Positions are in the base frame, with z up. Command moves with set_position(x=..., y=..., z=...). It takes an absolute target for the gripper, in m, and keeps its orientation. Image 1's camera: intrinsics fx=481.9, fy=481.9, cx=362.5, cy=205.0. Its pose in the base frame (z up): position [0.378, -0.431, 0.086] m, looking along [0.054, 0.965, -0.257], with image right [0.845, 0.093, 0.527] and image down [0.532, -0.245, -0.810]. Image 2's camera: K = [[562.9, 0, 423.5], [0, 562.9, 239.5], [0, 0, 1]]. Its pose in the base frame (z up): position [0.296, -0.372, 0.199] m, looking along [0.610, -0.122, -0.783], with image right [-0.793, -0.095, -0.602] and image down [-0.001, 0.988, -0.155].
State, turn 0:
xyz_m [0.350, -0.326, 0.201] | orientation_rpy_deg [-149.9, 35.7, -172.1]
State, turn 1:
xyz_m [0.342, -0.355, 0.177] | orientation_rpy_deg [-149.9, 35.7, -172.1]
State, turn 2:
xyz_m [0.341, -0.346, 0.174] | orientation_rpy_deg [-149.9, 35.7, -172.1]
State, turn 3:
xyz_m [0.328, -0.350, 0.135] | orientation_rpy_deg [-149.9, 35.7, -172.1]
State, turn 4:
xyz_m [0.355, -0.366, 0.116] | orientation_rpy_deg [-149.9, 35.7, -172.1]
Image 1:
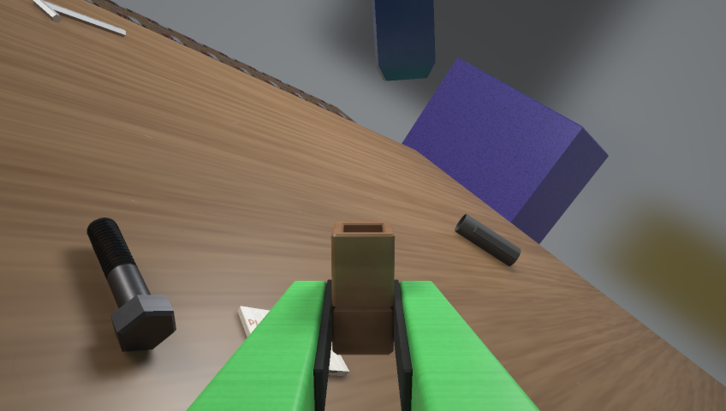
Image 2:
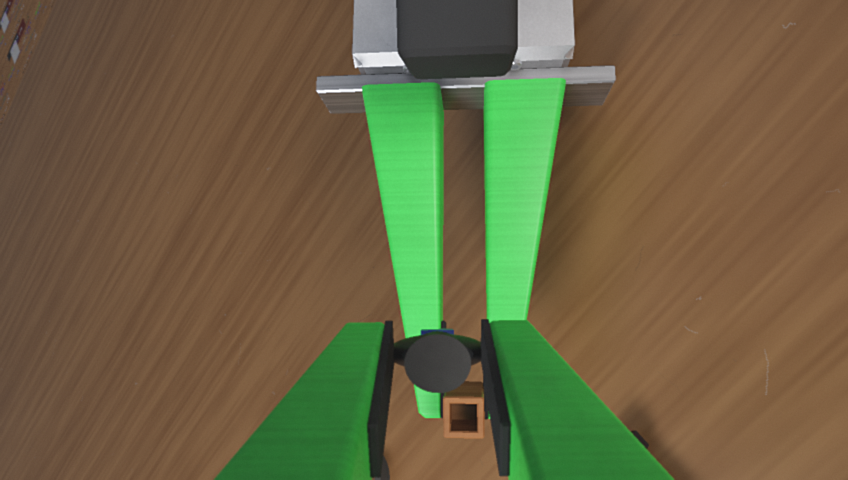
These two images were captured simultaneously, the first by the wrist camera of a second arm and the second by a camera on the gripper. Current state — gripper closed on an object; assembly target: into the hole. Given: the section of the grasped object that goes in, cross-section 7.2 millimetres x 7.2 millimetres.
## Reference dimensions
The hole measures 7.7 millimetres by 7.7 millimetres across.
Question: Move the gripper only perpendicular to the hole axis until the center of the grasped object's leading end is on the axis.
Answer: set_position(x=0.349, y=-0.343, z=0.110)
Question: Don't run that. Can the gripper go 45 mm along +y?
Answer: set_position(x=0.355, y=-0.321, z=0.116)
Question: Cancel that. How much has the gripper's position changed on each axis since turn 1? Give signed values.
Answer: [0.013, -0.011, -0.061]
